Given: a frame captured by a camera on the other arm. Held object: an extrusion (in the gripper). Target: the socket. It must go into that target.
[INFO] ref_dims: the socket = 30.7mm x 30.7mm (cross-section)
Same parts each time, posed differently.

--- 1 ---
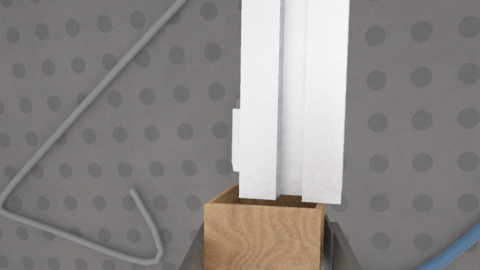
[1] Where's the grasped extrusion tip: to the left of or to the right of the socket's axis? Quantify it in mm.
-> Right, 8 mm
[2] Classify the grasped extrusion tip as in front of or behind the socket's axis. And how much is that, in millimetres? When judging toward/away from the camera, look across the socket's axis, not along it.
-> Behind, 2 mm
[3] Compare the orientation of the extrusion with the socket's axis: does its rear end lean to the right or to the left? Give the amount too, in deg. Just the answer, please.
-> 0 degrees
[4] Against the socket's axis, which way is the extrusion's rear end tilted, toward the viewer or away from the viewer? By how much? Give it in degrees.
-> 0 degrees
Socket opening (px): (271, 194)
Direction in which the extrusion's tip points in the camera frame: [-0.02, 0.99, 0.10]

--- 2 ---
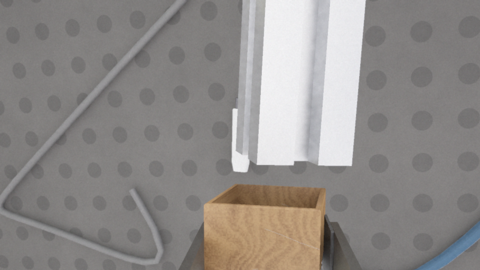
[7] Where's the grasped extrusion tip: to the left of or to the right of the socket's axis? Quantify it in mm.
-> Right, 6 mm
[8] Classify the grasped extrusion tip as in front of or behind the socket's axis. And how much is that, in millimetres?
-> Behind, 3 mm
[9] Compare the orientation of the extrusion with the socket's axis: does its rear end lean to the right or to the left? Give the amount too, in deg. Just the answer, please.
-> Right, 3 degrees
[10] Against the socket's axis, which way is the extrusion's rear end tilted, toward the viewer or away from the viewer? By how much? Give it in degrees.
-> Toward, 1 degree
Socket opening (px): (271, 194)
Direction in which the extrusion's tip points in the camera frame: [-0.06, 0.99, 0.12]

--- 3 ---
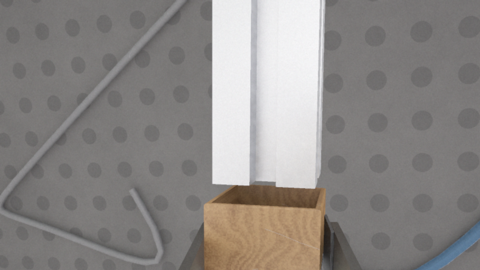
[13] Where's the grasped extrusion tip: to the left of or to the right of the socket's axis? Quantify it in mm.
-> 0 mm
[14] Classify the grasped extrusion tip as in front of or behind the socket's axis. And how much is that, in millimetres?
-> 0 mm
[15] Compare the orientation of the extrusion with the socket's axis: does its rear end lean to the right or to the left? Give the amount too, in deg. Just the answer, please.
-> 0 degrees
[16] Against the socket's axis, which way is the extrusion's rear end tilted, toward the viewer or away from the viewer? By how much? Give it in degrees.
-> 0 degrees
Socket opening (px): (271, 194)
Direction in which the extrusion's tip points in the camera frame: [-0.01, 1.00, 0.10]

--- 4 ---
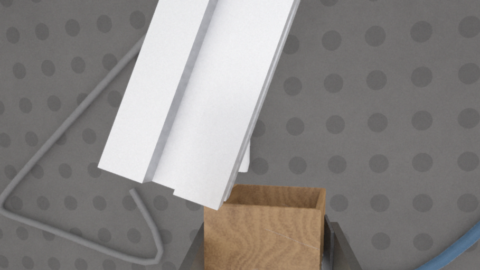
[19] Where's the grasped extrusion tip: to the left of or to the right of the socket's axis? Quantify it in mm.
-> Left, 29 mm
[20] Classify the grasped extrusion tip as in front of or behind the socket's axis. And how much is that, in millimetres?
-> In front, 17 mm
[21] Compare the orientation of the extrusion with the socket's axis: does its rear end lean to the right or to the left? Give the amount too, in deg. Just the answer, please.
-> Right, 20 degrees
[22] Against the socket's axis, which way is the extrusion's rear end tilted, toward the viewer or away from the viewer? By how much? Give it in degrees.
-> Away, 4 degrees
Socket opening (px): (271, 194)
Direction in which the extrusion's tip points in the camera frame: [-0.34, 0.94, -0.02]
